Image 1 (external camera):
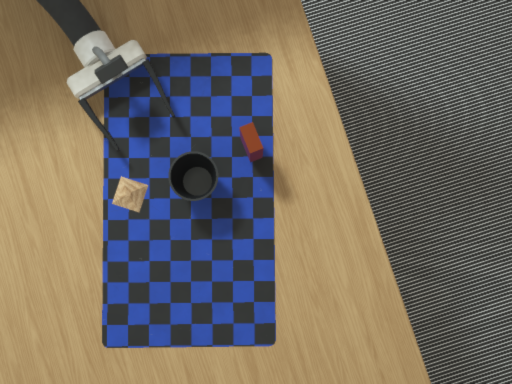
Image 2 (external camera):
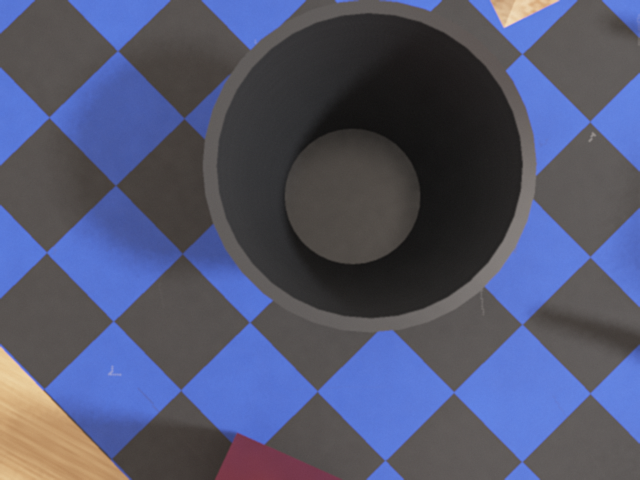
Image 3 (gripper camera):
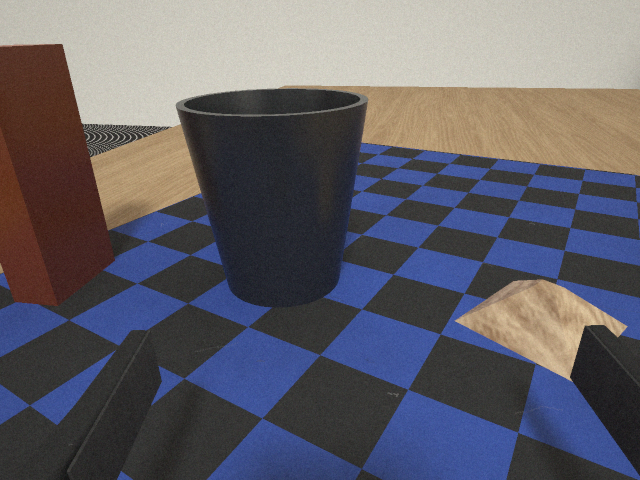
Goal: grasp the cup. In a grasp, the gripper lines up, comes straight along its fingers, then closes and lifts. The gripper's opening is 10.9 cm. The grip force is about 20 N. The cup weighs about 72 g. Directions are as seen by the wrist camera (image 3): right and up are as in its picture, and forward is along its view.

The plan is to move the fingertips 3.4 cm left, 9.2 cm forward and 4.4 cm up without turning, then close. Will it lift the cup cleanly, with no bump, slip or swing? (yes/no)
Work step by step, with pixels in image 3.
Open fingertips: [156, 210] and [389, 207]
Their height above the table: 4.4 cm
Way in: clear.
The fingers overlap it by 2.4 cm from their tips.
Width at the pads: 6.7 cm
Once gripped, the pads press on it about 20° from head-on.
Weight: about 72 g
Center of mass: [279, 201]
The pads can hold that.
Answer: yes

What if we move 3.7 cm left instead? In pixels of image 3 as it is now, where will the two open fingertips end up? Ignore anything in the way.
[13, 356] and [432, 352]

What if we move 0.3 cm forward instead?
[161, 353] and [569, 348]

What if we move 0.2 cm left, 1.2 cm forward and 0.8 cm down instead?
[164, 374] and [544, 370]
